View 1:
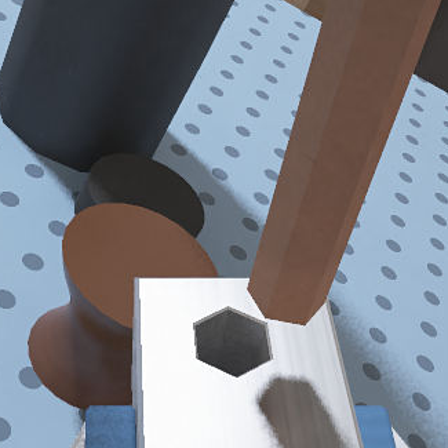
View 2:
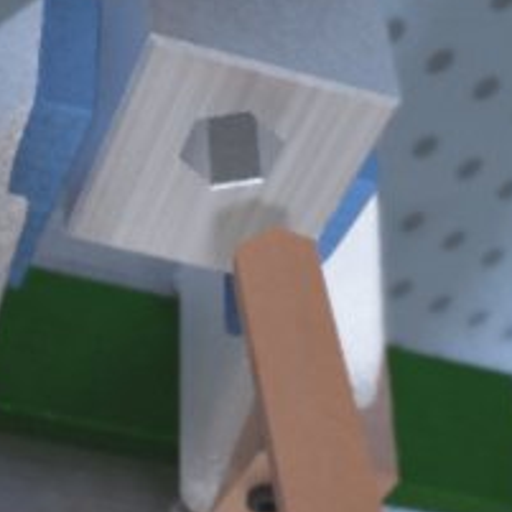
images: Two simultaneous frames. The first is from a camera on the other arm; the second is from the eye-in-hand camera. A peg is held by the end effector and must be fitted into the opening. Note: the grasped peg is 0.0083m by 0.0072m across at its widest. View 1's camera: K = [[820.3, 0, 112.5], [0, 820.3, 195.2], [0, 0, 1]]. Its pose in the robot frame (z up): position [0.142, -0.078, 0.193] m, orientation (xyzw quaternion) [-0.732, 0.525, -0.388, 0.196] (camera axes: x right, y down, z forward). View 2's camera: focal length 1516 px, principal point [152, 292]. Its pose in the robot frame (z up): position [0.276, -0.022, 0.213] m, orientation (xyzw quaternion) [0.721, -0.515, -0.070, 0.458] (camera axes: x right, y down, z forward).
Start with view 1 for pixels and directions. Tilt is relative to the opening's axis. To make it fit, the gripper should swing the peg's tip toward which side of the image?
Right

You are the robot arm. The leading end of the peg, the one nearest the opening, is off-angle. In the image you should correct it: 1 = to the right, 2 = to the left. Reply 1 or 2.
1

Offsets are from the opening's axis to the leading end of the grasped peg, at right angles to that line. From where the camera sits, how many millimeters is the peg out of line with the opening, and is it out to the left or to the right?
4.7 mm, to the right

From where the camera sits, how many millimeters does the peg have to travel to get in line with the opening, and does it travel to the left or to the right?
4.7 mm, to the left

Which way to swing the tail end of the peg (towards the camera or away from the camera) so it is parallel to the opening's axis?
towards

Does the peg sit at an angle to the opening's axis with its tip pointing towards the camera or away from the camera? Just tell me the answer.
towards

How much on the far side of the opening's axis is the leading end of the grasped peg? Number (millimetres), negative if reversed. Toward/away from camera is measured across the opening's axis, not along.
-0.7

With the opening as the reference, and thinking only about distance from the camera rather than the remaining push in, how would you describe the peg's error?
Closer to the camera than the target

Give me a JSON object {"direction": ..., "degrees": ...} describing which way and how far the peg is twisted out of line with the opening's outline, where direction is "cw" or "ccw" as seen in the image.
{"direction": "ccw", "degrees": 20}

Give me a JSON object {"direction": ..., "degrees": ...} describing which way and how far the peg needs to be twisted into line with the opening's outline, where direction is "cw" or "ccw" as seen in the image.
{"direction": "cw", "degrees": 20}
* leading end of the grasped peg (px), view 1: [285, 296]
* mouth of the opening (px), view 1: [232, 340]
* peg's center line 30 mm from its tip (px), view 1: [365, 56]
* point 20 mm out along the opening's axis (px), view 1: [252, 222]
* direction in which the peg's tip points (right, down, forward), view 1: [-0.08, 0.74, 0.67]
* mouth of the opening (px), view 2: [229, 151]
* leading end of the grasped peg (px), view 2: [273, 259]
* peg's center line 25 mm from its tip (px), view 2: [324, 487]
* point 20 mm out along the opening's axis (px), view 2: [241, 312]
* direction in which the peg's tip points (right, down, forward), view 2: [-0.10, -0.72, 0.68]
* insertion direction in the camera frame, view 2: [-0.02, -0.73, 0.68]
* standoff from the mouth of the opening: 10.8 mm
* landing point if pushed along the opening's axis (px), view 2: [265, 177]
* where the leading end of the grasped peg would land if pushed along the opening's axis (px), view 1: [271, 354]
